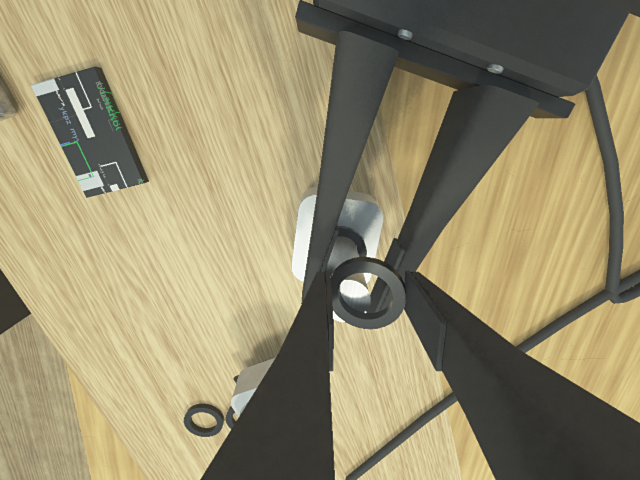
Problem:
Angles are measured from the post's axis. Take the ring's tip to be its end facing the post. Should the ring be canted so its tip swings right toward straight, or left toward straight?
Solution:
Left

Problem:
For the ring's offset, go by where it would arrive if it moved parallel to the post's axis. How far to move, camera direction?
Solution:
5.6 mm away from the camera.

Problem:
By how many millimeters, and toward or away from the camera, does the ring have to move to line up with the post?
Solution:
5.6 mm away from the camera.

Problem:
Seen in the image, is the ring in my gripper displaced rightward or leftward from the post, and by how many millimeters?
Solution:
Rightward, 9.0 mm

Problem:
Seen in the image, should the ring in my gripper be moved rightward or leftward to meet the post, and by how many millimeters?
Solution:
Leftward, 9.0 mm

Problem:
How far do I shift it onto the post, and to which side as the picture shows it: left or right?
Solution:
9.0 mm to the left
